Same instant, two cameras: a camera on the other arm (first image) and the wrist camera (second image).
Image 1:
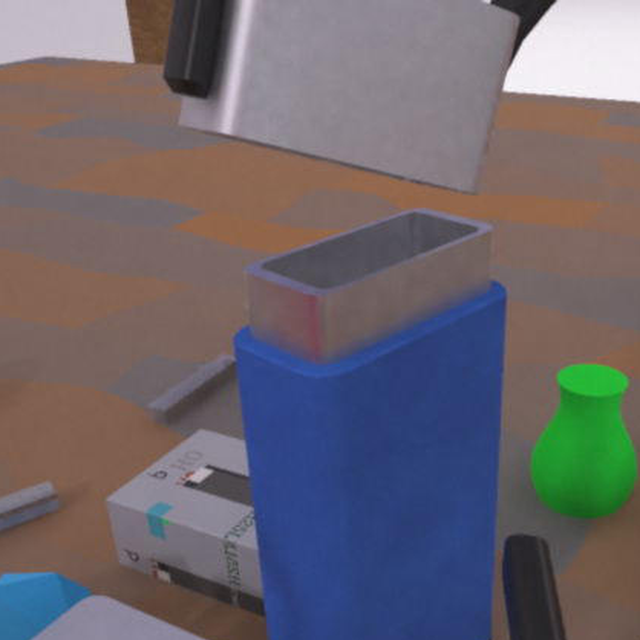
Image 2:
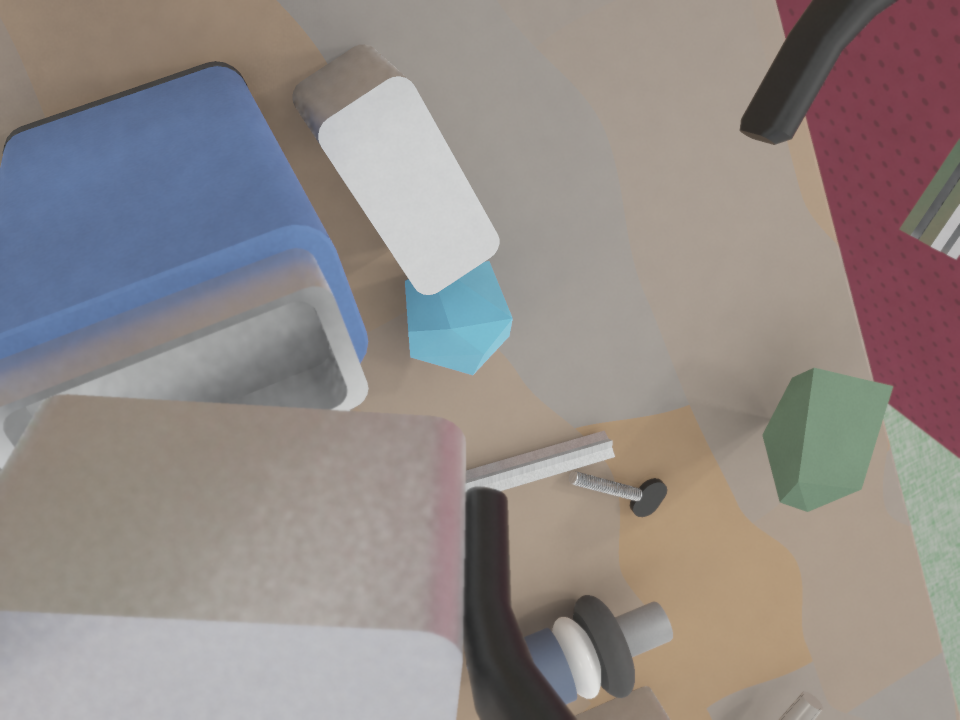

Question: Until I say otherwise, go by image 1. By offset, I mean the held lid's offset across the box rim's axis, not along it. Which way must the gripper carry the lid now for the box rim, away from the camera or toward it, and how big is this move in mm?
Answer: Away from the camera, 2.7 mm.
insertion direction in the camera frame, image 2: [-0.34, -0.50, 0.80]
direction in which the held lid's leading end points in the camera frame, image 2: [0.00, -0.61, 0.80]
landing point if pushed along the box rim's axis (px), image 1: (338, 252)
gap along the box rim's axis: 17.0 mm
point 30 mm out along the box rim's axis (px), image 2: (209, 549)
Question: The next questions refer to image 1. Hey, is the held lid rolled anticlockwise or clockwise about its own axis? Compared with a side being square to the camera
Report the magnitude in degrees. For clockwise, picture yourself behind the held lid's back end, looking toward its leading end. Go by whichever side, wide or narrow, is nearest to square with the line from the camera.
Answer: 27 degrees anticlockwise
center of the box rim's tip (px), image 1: (374, 246)
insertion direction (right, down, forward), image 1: [0.02, 0.87, 0.49]
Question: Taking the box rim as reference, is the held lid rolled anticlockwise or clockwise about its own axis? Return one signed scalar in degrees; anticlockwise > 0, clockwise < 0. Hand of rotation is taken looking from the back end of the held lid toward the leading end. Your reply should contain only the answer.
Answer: -17
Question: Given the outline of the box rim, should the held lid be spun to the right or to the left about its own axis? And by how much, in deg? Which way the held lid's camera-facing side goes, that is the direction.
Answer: 17 degrees right
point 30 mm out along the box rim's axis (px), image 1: (369, 83)
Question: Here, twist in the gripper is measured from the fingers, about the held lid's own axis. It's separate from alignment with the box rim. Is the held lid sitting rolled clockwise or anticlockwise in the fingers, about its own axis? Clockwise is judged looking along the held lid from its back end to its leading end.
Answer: clockwise
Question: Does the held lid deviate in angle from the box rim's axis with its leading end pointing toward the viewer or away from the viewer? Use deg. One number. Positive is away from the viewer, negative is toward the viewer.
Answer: -15
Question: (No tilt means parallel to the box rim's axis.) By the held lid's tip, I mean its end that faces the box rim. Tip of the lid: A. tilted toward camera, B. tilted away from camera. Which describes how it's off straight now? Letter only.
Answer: A
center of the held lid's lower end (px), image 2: (258, 476)
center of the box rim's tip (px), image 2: (185, 409)
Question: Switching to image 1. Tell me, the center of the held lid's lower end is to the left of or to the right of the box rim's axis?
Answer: left
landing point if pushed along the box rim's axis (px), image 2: (240, 406)
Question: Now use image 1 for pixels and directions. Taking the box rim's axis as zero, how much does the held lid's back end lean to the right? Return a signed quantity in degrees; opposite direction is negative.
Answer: +14
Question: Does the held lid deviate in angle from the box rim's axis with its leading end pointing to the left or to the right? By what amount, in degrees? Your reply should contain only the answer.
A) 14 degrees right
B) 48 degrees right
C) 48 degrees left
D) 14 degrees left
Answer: D
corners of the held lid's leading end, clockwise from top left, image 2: (30, 390), (468, 416), (456, 550), (69, 530)
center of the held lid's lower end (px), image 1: (333, 162)
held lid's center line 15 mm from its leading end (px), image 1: (350, 77)
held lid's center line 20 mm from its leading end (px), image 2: (224, 602)
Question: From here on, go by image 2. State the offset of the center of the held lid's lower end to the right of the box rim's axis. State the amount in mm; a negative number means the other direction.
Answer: +7.4
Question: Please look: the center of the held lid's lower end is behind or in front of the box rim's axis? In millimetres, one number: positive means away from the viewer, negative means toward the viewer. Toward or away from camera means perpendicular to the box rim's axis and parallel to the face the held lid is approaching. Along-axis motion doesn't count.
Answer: +1.4
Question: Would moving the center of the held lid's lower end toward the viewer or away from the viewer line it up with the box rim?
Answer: toward
